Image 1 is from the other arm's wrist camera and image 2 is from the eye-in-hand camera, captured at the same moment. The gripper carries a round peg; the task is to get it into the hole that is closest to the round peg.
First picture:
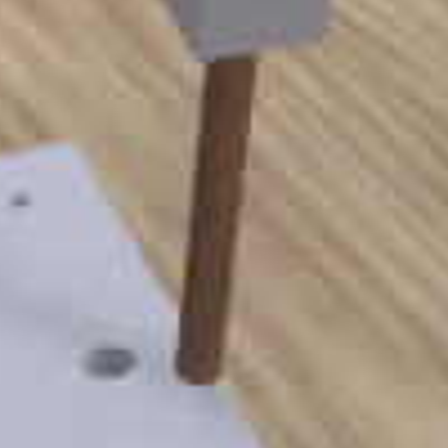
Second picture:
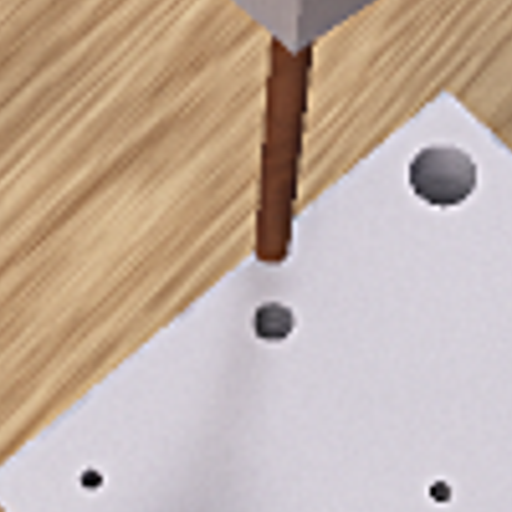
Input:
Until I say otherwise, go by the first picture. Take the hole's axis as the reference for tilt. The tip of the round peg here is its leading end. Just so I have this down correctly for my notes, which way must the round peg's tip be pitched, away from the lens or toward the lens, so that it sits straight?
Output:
Toward
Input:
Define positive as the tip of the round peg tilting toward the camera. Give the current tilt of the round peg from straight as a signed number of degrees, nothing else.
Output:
-9
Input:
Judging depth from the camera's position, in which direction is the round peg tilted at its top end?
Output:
Toward the camera's position
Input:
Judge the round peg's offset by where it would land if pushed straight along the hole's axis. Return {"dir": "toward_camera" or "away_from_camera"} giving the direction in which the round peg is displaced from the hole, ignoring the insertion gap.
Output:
{"dir": "toward_camera"}
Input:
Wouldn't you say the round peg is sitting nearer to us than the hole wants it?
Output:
Yes
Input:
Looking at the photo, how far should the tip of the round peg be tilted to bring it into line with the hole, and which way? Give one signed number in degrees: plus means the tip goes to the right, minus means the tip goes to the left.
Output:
8°
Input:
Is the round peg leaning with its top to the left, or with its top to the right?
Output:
Top to the right
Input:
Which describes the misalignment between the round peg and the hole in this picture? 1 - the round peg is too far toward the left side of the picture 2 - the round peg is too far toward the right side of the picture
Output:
2
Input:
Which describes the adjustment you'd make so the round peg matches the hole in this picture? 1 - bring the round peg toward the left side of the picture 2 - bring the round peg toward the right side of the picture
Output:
1
